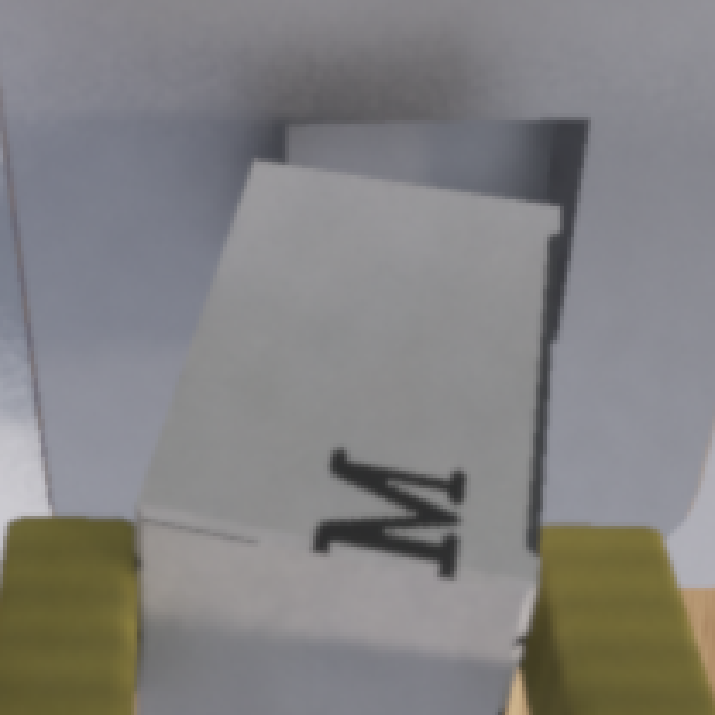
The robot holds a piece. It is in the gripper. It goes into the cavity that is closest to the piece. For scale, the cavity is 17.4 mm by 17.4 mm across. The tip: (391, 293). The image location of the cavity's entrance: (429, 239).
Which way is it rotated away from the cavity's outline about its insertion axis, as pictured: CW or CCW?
CW
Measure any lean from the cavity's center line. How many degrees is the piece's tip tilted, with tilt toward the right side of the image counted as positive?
13°
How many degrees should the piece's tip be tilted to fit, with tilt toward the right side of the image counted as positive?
-13°
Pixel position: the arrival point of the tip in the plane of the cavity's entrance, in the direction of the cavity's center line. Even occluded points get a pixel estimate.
(379, 219)
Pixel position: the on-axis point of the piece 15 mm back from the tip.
(352, 492)
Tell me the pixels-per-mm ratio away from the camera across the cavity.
12.7
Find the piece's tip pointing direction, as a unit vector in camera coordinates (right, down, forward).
[0.23, -0.56, 0.79]
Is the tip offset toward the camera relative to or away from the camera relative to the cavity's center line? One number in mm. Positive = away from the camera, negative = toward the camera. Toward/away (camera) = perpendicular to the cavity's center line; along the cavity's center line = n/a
-2.2
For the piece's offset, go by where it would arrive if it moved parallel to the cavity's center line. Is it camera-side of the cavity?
Yes.
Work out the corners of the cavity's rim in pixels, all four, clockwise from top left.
(287, 125), (590, 118), (557, 342), (285, 347)
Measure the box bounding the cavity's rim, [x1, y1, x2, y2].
[285, 118, 590, 347]
